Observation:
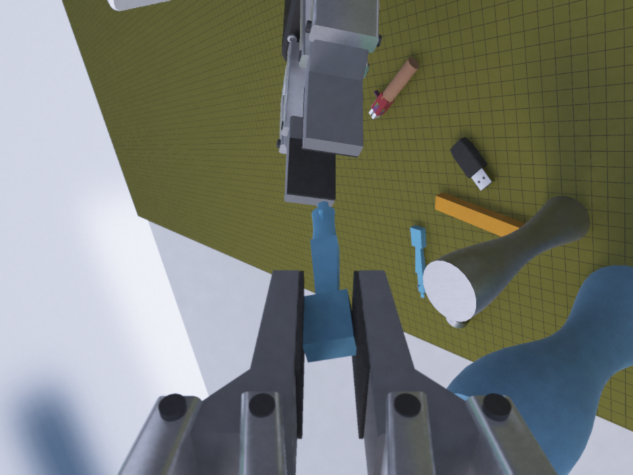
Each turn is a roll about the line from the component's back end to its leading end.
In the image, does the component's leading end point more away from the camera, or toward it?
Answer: away
